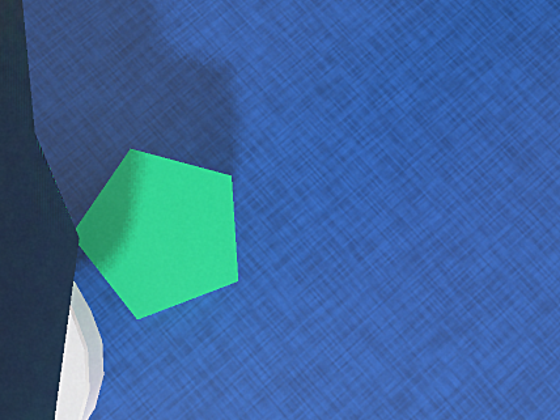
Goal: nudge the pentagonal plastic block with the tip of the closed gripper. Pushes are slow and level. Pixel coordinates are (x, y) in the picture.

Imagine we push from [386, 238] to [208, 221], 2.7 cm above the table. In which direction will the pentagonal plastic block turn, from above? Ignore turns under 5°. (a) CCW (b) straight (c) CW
a
